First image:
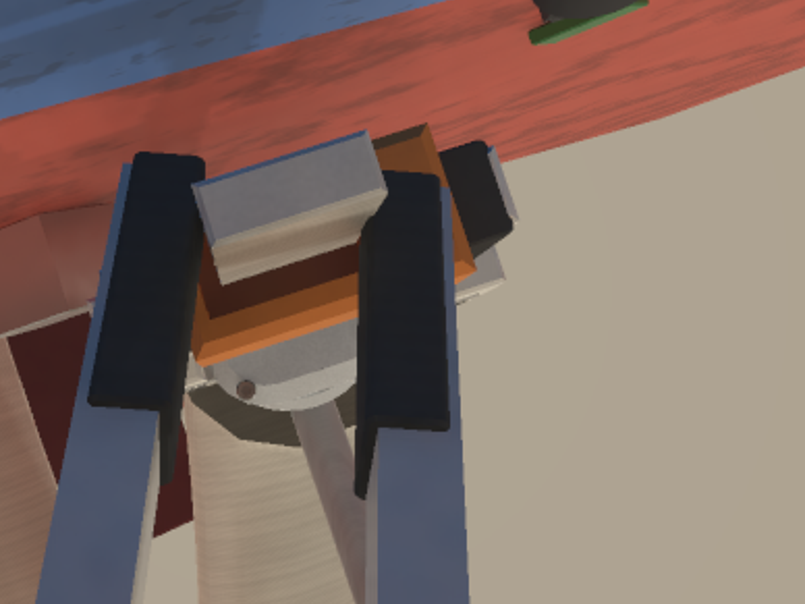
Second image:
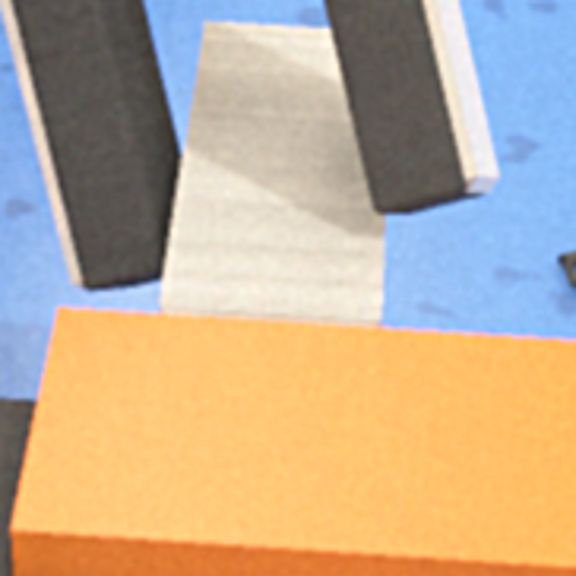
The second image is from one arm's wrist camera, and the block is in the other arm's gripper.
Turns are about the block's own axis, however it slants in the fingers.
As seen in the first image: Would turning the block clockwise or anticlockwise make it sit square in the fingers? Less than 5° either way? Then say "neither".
clockwise
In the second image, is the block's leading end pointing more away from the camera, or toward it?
toward
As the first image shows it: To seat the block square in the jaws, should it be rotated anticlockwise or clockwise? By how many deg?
22° clockwise
